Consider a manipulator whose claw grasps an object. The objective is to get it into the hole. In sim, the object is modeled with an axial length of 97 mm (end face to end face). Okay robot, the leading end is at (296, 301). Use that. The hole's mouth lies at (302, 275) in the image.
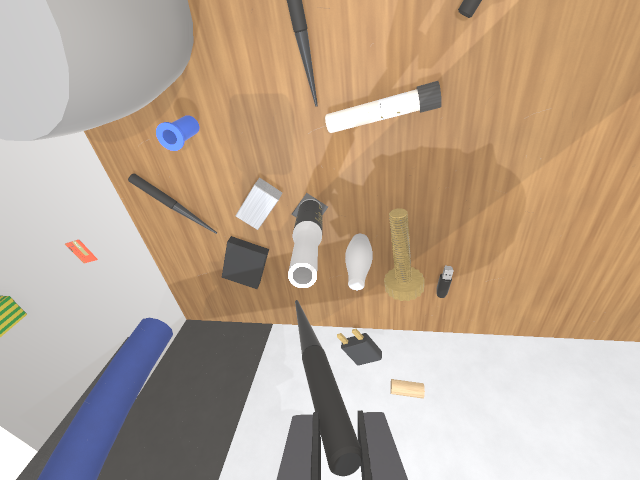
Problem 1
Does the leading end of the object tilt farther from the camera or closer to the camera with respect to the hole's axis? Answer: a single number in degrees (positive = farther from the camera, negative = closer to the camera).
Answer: 9
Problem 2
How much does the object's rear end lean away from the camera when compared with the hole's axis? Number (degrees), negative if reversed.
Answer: -9
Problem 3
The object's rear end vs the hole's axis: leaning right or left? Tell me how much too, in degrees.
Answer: right, 11 deg
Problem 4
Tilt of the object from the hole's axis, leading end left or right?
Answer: left
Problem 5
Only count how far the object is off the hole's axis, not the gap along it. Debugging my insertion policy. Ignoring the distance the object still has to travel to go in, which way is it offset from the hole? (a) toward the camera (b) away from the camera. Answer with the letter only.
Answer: b
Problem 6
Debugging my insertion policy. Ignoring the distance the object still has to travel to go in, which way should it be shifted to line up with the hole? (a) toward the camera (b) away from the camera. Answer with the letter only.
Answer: a
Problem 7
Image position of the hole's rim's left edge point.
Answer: (292, 274)
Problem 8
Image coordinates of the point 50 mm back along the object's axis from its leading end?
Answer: (313, 356)
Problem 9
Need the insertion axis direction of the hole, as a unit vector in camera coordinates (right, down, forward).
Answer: [0.00, -0.38, 0.93]
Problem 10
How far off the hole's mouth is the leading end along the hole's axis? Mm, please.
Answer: 10.6 mm
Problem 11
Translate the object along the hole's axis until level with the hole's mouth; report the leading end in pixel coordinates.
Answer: (298, 291)
